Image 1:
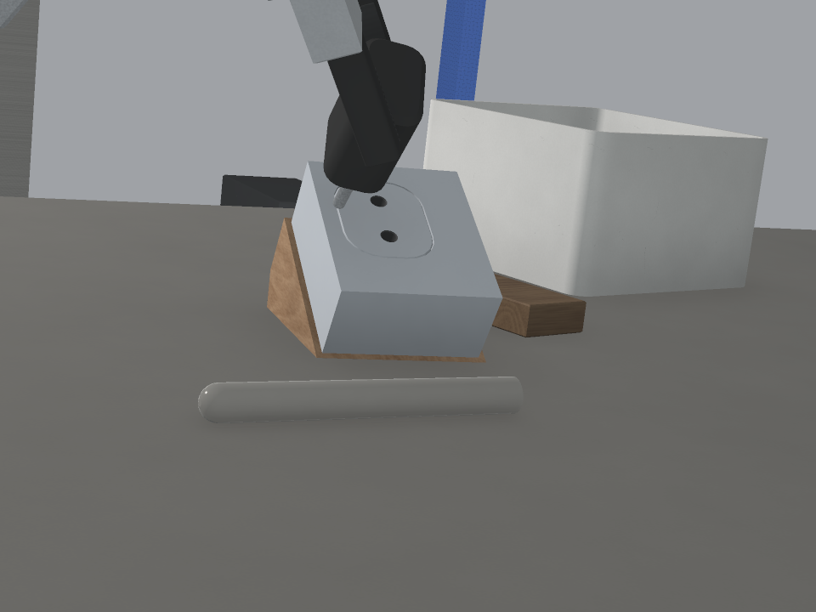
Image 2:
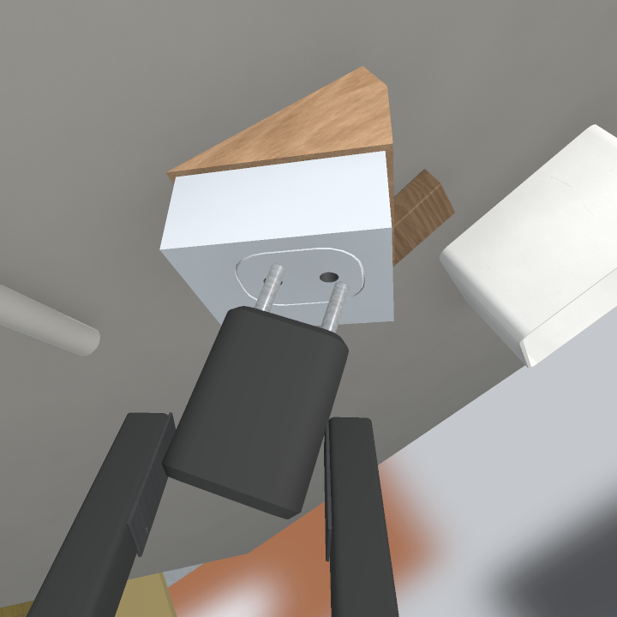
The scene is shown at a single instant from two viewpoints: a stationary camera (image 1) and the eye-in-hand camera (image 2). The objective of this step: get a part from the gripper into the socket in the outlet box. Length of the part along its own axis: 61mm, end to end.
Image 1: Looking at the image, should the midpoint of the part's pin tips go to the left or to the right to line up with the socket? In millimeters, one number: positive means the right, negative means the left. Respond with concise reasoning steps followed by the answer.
Leading end at (340, 182), socket at (383, 218)
Gap along the axis ≈ 9.9 mm
Pushed straight in, it lands at (334, 203)
Its miss has a component of 51.8 px to the left
Scale that way ≈ 2.82 px/mm
Offset = 51.8 / 2.82 = 18.4 mm
Answer: 18.4
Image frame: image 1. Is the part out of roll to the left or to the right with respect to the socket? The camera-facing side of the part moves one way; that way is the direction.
Left
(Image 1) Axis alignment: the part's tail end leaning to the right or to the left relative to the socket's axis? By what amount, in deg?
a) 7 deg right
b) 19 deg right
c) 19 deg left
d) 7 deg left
a
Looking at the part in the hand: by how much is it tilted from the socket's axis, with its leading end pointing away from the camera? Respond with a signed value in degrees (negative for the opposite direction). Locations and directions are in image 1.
16
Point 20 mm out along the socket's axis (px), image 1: (397, 175)
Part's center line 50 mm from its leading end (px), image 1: (383, 98)
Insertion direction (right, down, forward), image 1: [-0.25, 0.72, 0.65]
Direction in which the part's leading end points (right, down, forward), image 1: [-0.32, 0.48, 0.82]
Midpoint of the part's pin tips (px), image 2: (310, 275)
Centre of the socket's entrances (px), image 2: (300, 279)
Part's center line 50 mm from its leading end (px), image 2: (246, 450)
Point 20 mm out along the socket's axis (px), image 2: (298, 334)
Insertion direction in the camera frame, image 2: [0.02, -0.88, 0.47]
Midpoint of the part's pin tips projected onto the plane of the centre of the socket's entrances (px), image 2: (311, 247)
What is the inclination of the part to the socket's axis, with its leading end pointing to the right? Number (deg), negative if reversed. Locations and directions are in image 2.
17
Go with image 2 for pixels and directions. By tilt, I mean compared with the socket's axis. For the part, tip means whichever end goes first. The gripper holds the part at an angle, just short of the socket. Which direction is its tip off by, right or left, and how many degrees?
Right, 17 degrees
